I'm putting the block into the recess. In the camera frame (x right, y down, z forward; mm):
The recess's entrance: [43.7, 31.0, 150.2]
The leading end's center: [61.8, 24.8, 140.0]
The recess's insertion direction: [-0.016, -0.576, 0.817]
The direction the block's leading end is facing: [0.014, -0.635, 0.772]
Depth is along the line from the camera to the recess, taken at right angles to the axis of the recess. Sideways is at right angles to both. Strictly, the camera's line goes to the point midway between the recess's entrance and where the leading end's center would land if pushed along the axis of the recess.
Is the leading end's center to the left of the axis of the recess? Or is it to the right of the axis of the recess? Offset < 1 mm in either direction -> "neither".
Right
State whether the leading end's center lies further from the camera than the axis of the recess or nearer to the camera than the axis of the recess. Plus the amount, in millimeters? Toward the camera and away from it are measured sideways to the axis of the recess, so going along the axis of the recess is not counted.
1.6 mm nearer
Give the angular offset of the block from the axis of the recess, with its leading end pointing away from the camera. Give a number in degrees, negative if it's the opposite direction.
-3
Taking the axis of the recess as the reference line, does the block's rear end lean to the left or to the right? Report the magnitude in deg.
3° left
